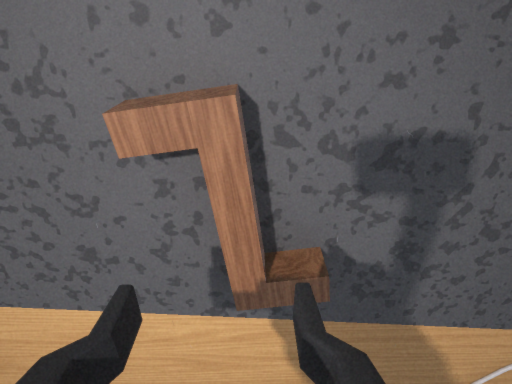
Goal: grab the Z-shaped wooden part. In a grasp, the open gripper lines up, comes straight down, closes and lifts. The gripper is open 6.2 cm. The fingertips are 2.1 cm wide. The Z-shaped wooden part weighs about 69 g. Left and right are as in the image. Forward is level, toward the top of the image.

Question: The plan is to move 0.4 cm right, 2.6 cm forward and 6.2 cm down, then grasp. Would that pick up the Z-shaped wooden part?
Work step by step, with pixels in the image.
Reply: Open fingertips: (175, 177) and (290, 176)
Their height above the table: 1.1 cm
Way in: clear.
The fingers overlap it by 1.6 cm from their tips.
Width at the pads: 2.2 cm
Once gripped, the pads press on it head-on.
Weight: about 69 g
Center of mass: (237, 210), 2.0 cm horizontally from the middle of where it's gripped
The pads can hold that.
Answer: Yes.

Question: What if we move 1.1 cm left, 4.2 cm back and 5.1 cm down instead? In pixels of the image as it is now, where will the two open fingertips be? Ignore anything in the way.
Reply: (160, 285) and (261, 284)

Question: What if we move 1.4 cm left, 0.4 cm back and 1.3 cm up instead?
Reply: (88, 340) and (258, 338)
